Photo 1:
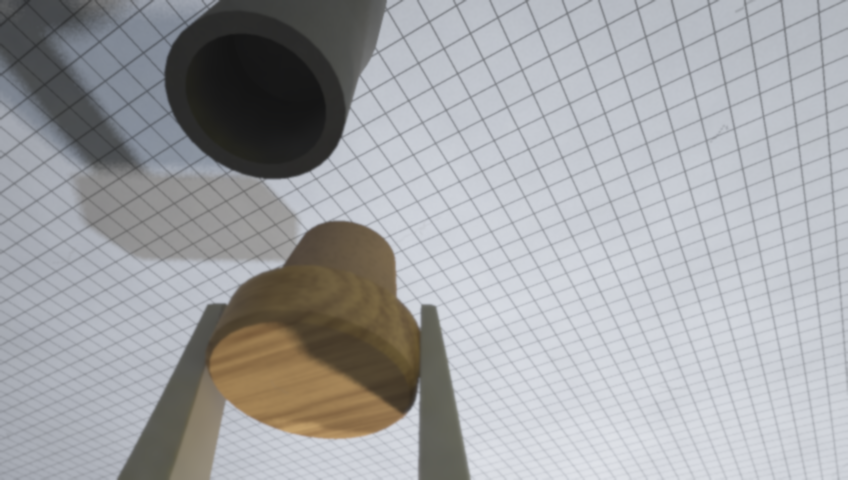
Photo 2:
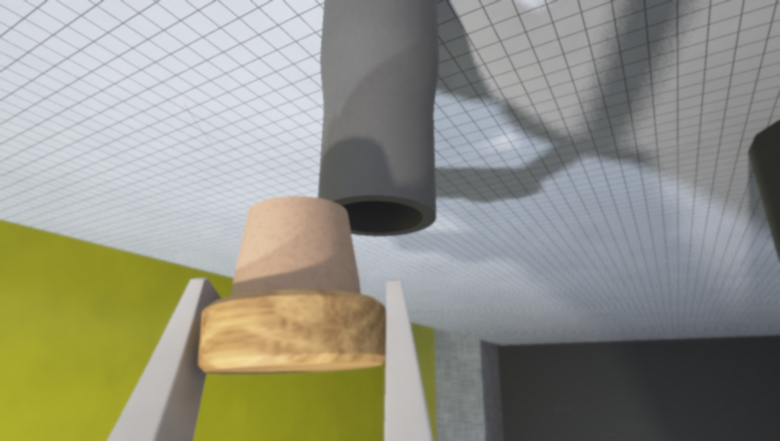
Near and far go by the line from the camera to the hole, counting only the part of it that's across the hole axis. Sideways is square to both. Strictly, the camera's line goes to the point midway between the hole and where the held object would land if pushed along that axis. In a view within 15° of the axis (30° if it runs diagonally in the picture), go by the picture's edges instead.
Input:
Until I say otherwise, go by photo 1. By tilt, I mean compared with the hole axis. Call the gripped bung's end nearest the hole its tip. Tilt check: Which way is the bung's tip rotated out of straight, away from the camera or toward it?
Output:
The tip is rotated 2° toward the camera.

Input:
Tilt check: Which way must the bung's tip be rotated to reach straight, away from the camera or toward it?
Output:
The tip must be rotated 2° away from the camera.

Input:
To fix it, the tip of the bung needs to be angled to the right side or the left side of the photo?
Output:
It needs to be angled to the left side.

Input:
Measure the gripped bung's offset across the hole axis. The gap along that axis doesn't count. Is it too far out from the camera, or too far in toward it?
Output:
Too far out from the camera, 17 mm.

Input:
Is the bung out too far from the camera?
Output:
Yes

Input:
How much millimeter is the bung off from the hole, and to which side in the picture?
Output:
22 mm to the right

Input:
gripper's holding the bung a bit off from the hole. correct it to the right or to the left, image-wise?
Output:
to the left

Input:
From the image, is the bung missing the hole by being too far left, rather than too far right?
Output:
No
